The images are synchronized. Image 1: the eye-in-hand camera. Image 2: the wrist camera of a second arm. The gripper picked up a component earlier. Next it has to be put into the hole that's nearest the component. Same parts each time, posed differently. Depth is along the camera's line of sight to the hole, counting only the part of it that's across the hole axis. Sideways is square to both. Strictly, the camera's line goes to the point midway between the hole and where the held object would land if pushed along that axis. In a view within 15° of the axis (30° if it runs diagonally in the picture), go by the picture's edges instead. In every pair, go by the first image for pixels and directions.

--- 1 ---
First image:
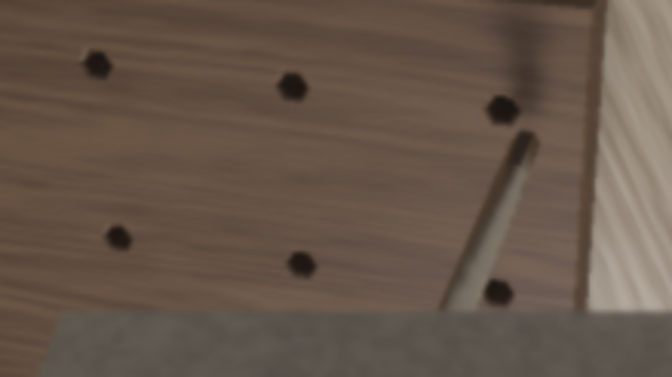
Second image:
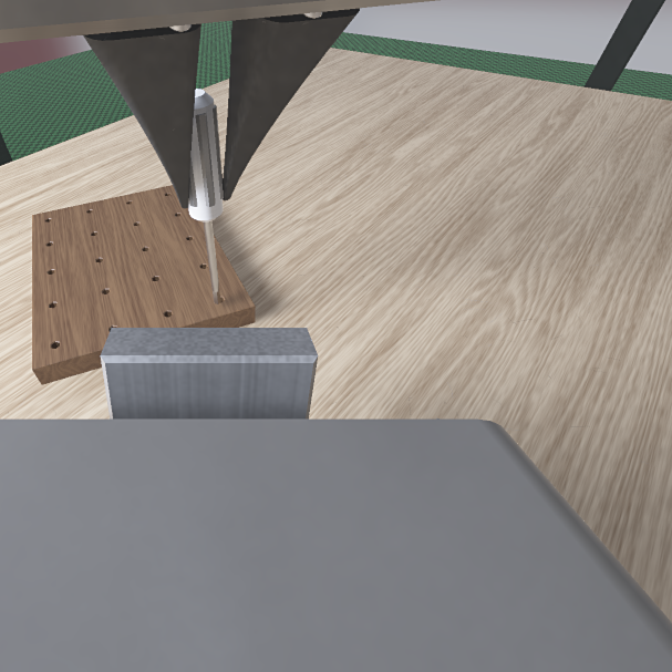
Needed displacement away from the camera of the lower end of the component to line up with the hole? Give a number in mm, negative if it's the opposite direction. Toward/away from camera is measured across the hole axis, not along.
-1.4
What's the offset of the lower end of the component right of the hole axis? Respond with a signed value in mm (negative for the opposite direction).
4.9
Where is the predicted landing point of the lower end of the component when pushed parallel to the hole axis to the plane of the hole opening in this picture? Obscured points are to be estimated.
(530, 132)
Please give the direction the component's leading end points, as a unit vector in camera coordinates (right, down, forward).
[0.27, -0.50, 0.83]

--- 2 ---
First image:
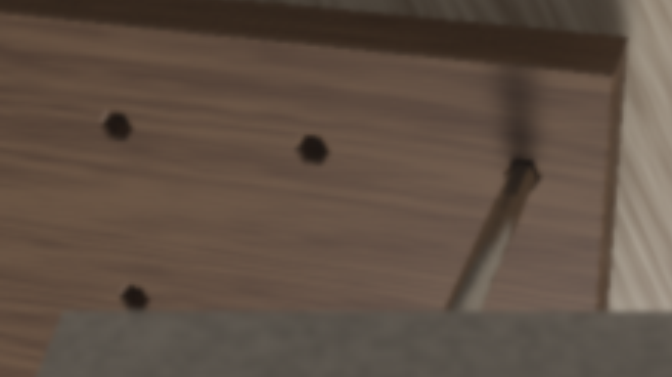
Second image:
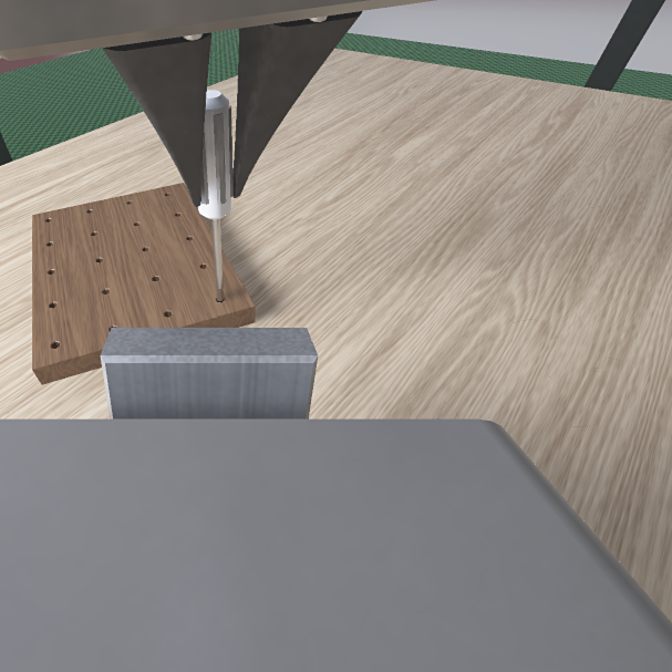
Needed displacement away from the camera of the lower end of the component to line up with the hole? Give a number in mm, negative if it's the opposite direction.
0.0
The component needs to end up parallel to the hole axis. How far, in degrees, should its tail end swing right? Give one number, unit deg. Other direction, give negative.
0
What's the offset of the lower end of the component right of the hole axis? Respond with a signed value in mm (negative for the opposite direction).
0.0
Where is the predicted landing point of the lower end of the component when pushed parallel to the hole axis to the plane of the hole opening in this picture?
(522, 174)
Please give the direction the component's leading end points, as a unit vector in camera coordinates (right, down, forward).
[0.26, -0.43, 0.86]

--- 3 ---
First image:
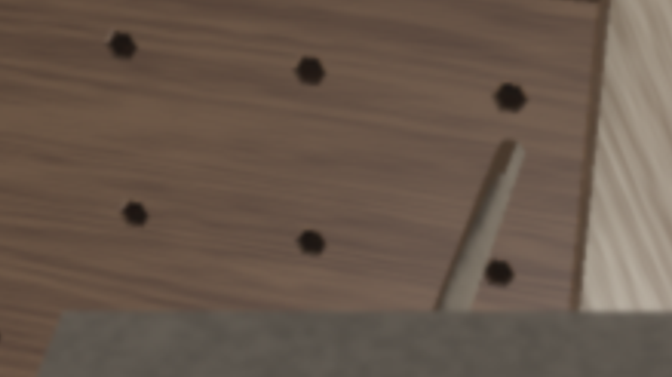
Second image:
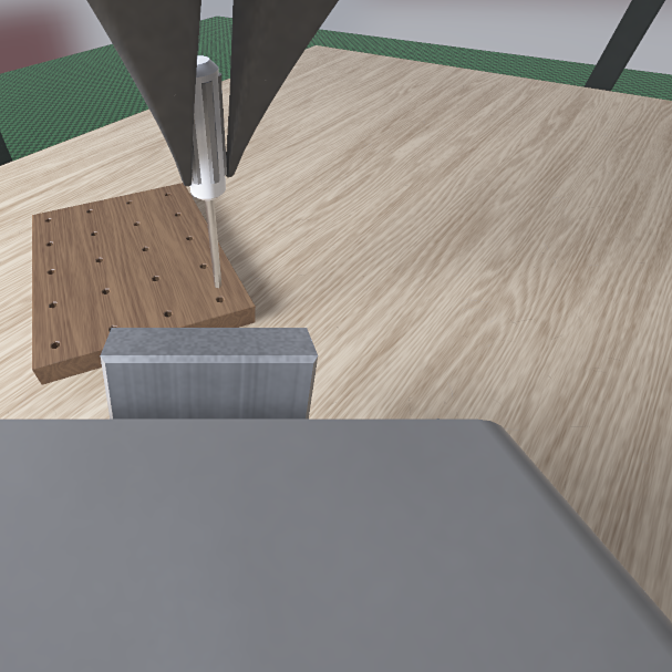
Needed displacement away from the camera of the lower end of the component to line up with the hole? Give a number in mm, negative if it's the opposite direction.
-0.6
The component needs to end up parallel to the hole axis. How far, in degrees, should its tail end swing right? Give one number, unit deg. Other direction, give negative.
-2
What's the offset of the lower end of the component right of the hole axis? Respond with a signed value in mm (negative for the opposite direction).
3.4
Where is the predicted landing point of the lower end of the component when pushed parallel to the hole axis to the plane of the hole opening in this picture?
(529, 110)
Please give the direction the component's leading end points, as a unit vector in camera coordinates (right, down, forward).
[0.24, -0.48, 0.84]

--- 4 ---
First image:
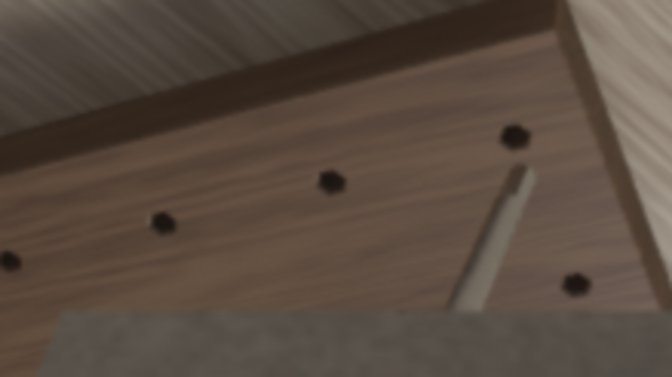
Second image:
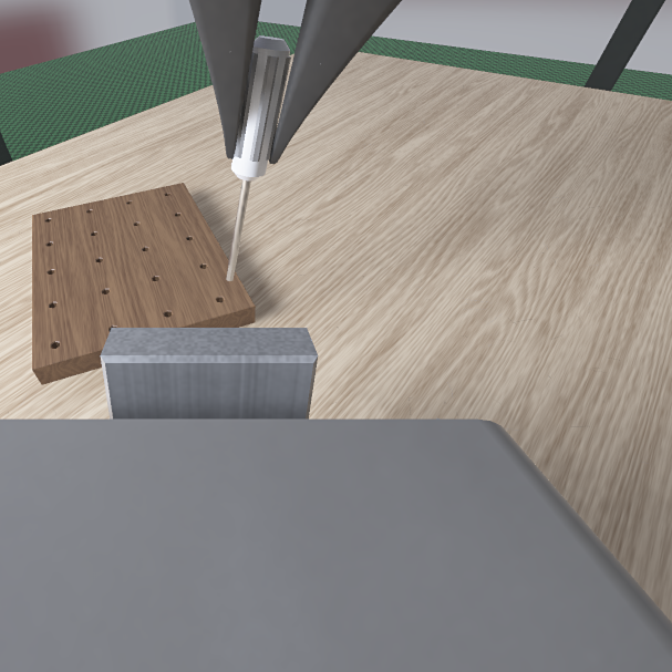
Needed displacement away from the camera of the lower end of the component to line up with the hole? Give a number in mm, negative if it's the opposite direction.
5.9
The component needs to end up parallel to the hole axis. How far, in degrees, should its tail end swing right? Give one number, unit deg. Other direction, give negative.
8
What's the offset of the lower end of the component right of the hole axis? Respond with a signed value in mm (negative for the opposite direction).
1.9
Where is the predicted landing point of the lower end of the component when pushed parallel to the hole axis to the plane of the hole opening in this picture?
(530, 107)
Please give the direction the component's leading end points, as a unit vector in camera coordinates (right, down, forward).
[0.26, -0.43, 0.86]

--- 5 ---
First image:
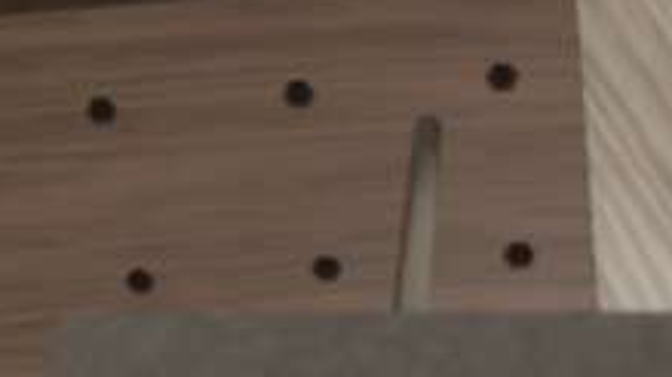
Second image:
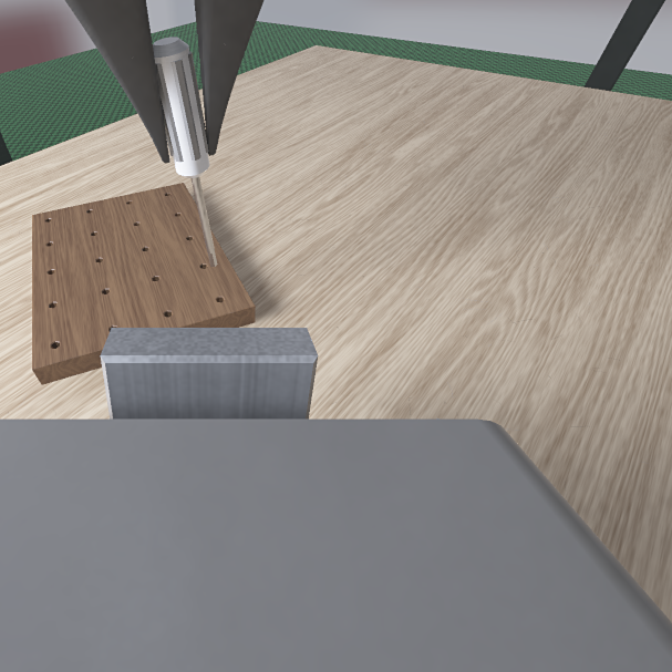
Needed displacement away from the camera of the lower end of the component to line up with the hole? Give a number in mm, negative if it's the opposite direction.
-1.2
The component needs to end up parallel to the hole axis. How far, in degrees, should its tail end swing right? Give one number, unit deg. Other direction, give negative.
-1
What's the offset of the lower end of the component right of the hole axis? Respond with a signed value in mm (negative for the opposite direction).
-10.1
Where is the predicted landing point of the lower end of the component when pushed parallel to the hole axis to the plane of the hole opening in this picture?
(434, 78)
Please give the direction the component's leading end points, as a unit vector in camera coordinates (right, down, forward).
[0.06, -0.53, 0.85]

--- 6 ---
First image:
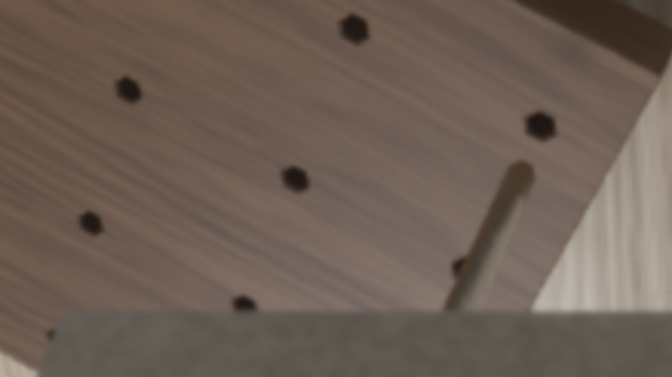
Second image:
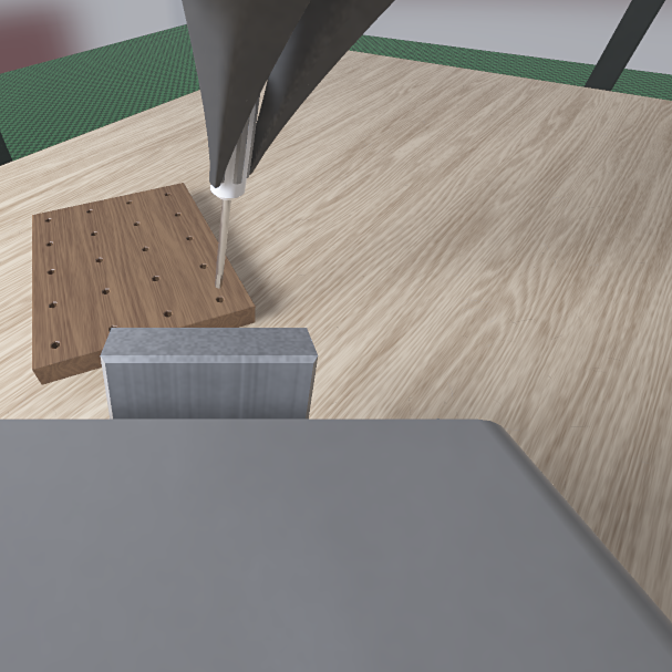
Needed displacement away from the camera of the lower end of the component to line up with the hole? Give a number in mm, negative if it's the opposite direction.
-0.9
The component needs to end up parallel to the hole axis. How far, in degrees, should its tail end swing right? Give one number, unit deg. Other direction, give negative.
-2
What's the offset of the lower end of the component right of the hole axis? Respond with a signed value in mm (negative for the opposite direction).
0.9
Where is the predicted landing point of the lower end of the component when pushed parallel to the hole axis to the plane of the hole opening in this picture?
(543, 133)
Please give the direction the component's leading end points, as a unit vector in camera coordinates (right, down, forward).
[0.26, -0.43, 0.86]
